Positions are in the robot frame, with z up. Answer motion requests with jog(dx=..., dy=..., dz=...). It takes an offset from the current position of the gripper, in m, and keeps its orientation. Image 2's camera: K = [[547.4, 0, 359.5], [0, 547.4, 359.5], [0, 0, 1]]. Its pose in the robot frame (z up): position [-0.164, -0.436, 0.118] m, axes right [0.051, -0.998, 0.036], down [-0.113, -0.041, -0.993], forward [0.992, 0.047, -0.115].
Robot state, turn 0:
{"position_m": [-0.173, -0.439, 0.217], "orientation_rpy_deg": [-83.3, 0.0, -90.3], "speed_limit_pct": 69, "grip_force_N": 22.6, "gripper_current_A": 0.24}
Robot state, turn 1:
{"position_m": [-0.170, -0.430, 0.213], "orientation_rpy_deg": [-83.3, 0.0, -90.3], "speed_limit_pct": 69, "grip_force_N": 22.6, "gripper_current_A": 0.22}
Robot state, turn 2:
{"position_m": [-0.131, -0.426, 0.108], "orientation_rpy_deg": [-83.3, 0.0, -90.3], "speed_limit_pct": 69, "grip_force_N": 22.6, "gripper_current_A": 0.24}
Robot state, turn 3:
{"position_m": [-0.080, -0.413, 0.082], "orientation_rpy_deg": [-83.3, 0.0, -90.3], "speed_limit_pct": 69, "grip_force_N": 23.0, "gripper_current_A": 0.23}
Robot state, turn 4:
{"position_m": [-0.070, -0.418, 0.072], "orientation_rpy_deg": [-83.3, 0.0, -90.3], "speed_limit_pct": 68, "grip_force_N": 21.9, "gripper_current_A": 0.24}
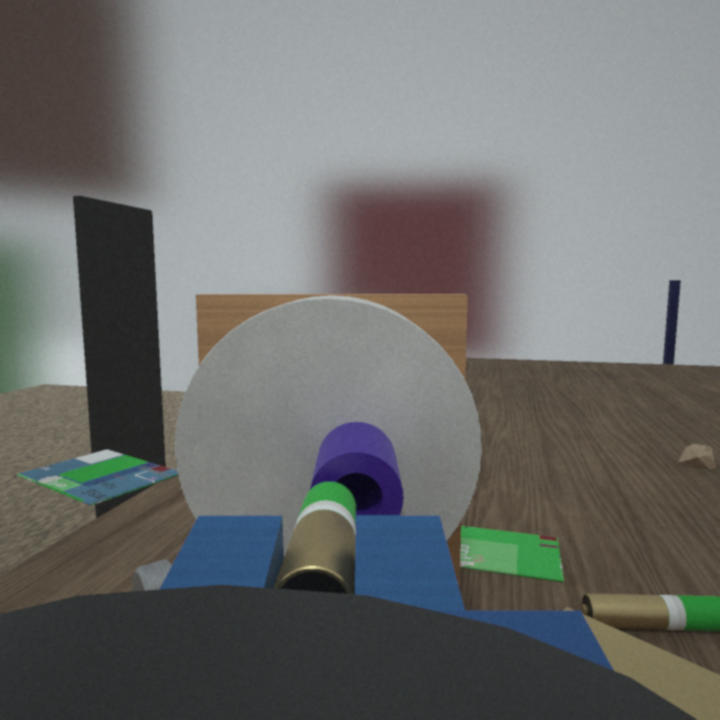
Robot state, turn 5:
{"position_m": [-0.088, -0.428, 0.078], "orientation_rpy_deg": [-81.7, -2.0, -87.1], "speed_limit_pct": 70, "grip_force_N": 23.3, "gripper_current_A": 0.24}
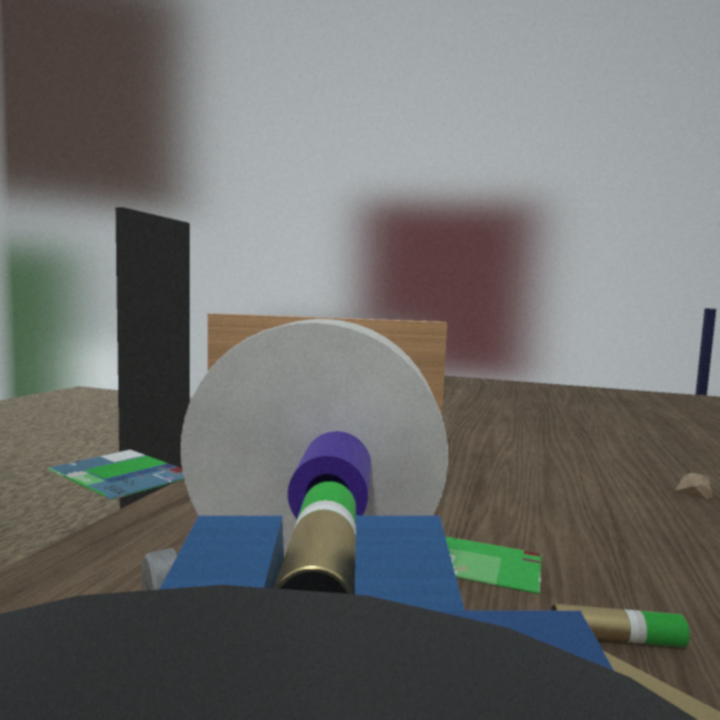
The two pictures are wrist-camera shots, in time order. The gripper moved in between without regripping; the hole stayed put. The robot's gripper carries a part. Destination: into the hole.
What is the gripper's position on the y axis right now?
-0.428
